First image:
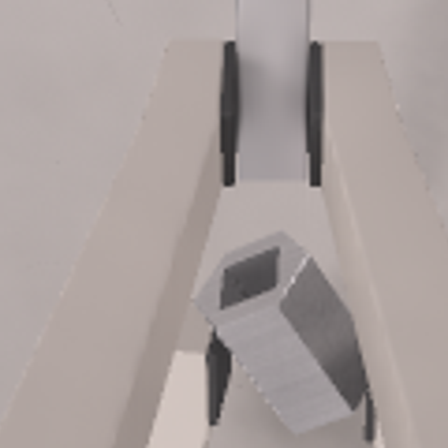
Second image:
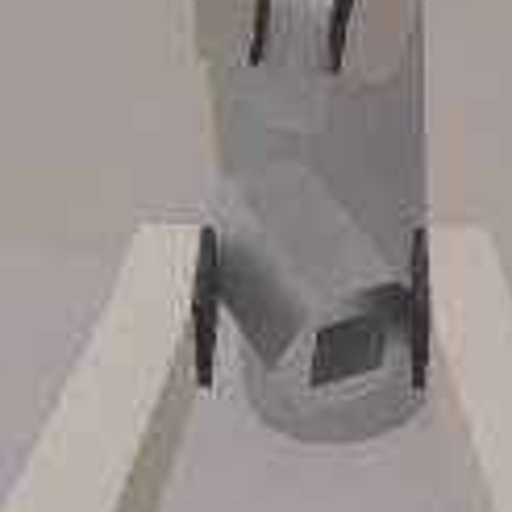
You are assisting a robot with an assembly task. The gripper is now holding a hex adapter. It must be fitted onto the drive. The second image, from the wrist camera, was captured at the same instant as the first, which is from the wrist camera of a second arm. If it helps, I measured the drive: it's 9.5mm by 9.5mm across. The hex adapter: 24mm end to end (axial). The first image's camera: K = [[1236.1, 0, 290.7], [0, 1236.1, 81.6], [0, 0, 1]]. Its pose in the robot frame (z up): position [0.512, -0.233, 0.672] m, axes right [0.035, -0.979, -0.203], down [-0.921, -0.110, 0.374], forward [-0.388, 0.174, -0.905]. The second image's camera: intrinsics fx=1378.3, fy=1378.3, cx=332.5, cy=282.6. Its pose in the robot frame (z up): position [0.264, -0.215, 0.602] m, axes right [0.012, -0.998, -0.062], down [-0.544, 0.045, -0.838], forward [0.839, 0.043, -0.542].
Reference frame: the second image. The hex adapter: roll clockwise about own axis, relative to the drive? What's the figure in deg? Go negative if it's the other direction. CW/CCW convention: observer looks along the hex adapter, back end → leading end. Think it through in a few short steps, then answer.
Across its leading end, its midline runs from [185, 239] to [323, 204]
Matched to the drive, that would run from [185, 237] to [322, 207]
So it's rolled about 2° counterclockwise
=> -2
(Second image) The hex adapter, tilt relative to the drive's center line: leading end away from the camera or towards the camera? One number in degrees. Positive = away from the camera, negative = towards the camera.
-2
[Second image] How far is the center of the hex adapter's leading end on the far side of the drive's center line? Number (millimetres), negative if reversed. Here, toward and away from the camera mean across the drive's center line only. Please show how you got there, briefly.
The second image: leading end at [255, 221], drive at [292, 101]
The first image: leading end at [249, 277], drive at [273, 162]
Let g be the gap along the axis, d the offset away from the second image's camera, and s the offset to the right in the second image
s ≈ -3.8 mm
In the second image it looks 15.1 mm out along the axis: 0.54 g + 0.84 d + 0.02 s = 15.1
In the first image it looks 17.4 mm out along the axis: 0.83 g - 0.55 d + 0.04 s = 17.4
Solving: g = 23.2 mm, d = 3.1 mm
=> 3.1
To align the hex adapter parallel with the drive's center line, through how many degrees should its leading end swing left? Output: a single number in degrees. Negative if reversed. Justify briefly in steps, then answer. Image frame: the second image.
Leading end at [255, 221]
20 mm back along its center line: [332, 324]
If it were straight, that would be at [247, 329]
The difference has a component of 84.7 px right
At about 8.72 px/mm, that's 84.7 / 8.72 = 9.7 mm
Its back end leans asin(9.7 / 20) = 29° that way, so its leading end points left
=> -29
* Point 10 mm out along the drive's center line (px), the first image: [273, 220]
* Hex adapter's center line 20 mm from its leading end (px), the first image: [312, 364]
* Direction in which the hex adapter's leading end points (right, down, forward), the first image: [-0.48, -0.76, -0.44]
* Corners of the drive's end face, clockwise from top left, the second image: [261, 67], [332, 76], [322, 134], [254, 126]
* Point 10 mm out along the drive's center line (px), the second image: [290, 143]
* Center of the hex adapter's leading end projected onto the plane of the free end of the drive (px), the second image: [263, 119]
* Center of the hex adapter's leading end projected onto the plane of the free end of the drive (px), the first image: [248, 148]
